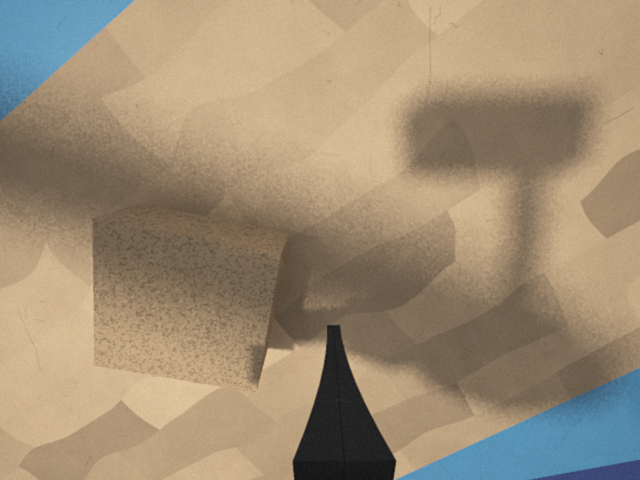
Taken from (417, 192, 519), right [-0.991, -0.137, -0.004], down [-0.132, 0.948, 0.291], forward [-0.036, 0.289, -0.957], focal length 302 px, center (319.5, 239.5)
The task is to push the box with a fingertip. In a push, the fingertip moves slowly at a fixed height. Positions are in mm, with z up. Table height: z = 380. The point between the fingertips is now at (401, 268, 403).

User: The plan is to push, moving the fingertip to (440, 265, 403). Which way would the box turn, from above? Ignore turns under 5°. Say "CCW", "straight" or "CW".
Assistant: straight
